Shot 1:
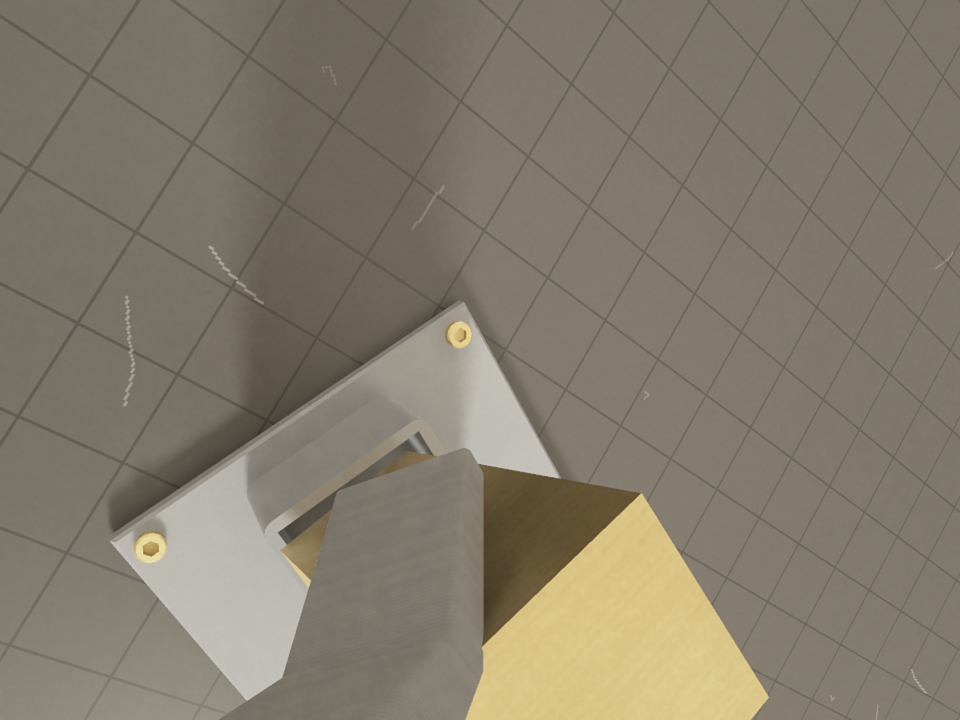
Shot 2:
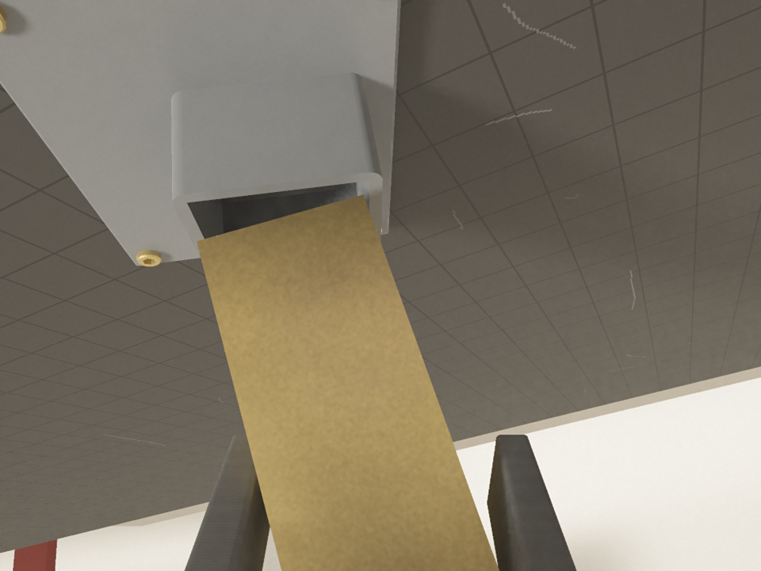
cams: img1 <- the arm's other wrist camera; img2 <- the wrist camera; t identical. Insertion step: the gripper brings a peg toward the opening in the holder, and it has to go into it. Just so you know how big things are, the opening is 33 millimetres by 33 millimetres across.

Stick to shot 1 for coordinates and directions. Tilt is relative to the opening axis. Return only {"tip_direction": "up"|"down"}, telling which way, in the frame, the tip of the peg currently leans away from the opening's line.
{"tip_direction": "down"}
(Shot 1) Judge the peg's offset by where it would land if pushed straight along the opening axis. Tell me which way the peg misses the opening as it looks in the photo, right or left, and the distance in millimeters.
Left, 2 millimeters
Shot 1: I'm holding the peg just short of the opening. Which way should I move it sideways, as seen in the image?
Right.
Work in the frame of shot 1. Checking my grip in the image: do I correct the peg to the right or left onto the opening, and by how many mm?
Right, 2 mm
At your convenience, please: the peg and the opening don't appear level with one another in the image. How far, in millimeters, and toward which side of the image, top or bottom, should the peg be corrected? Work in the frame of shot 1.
Toward the top, 1 mm
